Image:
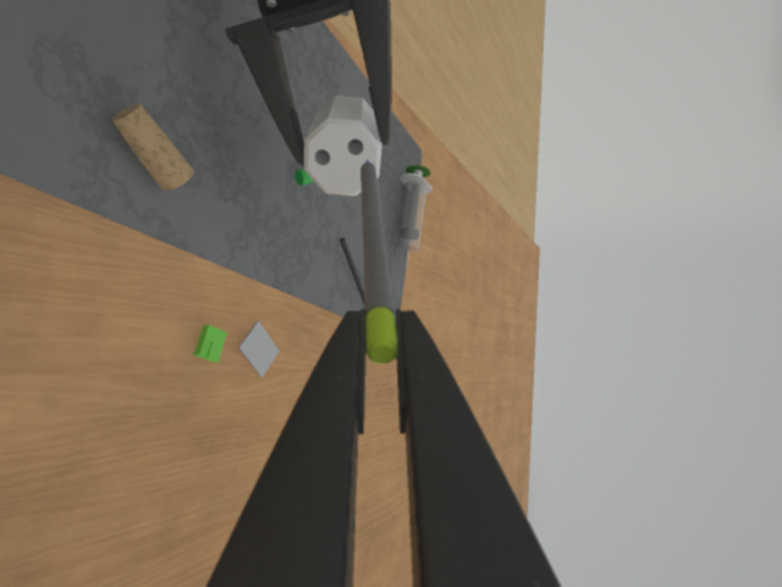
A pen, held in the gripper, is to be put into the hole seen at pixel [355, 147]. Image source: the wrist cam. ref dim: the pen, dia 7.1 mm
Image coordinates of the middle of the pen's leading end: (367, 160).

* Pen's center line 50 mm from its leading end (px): (370, 198)
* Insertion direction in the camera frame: [-0.03, -0.53, 0.85]
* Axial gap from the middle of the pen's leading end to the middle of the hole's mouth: 28.9 mm
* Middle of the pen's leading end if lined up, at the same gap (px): (353, 163)
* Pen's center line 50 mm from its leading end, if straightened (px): (366, 198)
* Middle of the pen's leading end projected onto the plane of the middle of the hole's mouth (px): (368, 144)

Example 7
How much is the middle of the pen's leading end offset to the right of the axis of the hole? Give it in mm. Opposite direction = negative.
6.4

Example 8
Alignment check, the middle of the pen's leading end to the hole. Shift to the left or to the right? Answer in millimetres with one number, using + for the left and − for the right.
6.4

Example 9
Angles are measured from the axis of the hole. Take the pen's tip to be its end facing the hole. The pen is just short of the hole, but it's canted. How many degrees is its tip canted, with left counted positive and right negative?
+1.9°

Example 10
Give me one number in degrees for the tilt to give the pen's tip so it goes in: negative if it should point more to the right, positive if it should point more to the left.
-1.9°
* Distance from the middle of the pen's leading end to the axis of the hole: 6.8 mm
